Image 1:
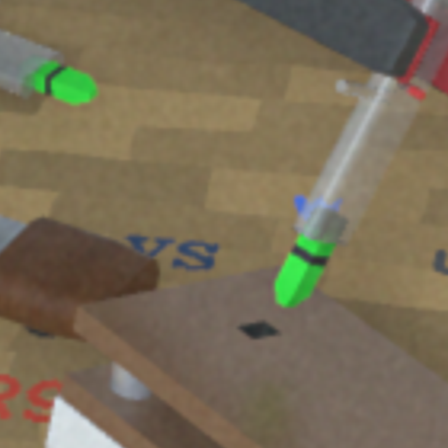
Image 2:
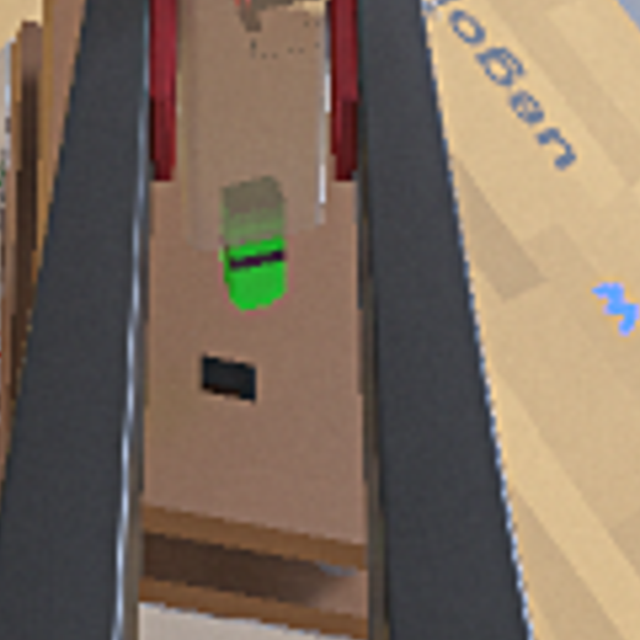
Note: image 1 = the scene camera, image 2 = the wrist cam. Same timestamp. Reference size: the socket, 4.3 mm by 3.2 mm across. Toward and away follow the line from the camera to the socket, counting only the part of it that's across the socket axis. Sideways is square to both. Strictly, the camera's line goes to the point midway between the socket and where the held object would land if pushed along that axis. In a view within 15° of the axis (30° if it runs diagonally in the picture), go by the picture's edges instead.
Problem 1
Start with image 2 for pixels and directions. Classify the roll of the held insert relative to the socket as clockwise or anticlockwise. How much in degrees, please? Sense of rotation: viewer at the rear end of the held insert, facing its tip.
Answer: Unclear from this view: probably between 9 degrees anticlockwise and 40 degrees anticlockwise. I'd look again from closer, or from another side.
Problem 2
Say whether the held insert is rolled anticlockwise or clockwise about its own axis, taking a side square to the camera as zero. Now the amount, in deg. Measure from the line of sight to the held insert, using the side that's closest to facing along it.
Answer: Hard to tell from this view: somewhere between 3 degrees clockwise and 29 degrees anticlockwise. A closer look or another angle would help.
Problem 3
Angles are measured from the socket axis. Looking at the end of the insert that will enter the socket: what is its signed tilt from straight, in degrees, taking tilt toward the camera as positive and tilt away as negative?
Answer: -10°
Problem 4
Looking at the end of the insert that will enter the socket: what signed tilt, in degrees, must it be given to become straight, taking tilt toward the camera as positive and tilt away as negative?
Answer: 10°
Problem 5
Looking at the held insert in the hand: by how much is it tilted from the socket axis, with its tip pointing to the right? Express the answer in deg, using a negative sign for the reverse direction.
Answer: 19
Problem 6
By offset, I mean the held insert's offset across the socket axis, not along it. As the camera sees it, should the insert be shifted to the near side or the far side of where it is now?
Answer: the near side
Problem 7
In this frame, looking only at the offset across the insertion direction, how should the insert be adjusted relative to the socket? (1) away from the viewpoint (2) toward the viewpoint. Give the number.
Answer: 2
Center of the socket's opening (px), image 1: (259, 330)
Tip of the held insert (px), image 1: (284, 304)
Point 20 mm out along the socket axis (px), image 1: (293, 173)
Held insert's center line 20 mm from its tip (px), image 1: (365, 148)
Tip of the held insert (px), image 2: (253, 301)
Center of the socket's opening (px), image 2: (227, 378)
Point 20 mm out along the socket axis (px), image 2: (334, 209)
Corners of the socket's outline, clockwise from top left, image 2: (199, 354), (255, 365), (256, 402), (200, 391)
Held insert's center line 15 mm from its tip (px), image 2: (253, 164)
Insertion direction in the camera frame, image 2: [-0.36, 0.67, 0.65]
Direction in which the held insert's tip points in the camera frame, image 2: [0.00, 0.71, 0.70]
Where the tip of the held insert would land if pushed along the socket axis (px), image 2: (228, 341)
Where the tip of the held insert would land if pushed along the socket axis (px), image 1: (275, 343)
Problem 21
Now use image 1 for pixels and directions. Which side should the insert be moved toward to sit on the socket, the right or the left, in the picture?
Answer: left
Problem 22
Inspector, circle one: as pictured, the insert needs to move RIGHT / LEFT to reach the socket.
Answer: Left
